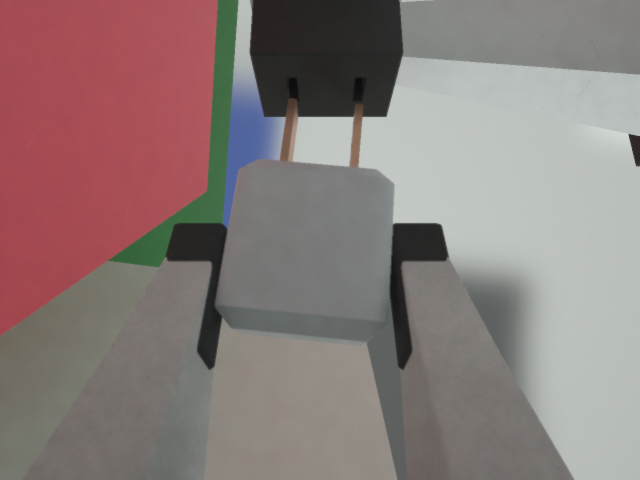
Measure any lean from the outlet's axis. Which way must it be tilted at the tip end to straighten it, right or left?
left
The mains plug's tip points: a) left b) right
b
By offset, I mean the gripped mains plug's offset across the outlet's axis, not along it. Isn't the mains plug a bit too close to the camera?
No
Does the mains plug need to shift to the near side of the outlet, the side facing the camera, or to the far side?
near
